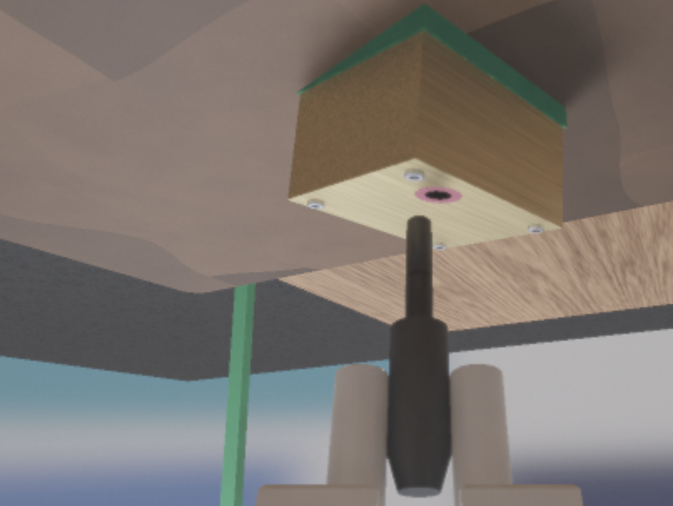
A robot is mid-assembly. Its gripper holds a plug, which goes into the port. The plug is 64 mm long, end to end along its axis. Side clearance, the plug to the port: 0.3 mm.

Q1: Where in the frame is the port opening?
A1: (438, 195)

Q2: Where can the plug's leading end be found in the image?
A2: (419, 220)

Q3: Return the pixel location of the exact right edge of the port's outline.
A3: (451, 196)

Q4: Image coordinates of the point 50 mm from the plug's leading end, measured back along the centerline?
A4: (419, 419)

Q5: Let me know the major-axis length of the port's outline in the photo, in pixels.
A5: 27 px

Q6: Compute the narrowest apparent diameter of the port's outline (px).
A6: 9 px

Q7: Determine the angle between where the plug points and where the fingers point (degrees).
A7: 0°

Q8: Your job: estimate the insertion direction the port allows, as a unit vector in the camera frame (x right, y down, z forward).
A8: [0.06, -0.97, 0.25]

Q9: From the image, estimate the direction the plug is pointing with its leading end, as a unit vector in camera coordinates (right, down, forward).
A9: [0.00, -0.82, 0.57]

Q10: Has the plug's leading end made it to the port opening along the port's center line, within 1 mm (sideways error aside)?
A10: No

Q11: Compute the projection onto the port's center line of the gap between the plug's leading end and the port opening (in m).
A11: 0.008 m

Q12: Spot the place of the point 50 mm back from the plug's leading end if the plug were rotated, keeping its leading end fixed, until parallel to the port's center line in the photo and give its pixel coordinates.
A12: (406, 430)

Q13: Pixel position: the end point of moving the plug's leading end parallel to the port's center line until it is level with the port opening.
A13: (420, 191)

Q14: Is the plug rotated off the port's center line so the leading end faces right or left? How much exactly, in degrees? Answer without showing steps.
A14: Left, 3°

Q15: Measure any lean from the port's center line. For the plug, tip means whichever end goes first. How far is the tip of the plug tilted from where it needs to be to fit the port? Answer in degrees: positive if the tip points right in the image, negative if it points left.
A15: -3°

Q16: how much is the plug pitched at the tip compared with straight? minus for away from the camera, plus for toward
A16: -20°

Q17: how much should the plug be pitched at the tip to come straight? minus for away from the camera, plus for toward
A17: +20°

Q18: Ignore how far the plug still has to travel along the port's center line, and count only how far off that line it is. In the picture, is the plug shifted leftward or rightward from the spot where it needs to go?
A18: It's shifted leftward.

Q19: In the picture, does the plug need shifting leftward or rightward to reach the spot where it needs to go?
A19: It needs shifting rightward.

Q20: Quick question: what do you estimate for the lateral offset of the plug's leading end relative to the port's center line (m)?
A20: 0.005 m
